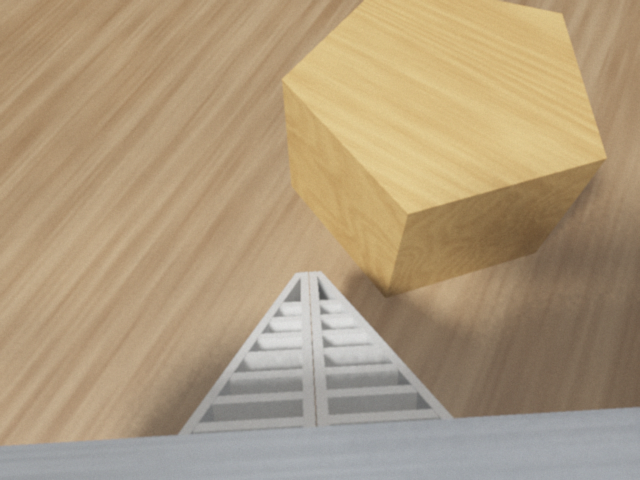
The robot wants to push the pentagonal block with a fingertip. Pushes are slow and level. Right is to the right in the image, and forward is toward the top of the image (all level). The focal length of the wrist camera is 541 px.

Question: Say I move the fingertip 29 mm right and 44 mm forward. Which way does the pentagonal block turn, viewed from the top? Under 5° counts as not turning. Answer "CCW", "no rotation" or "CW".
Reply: no rotation
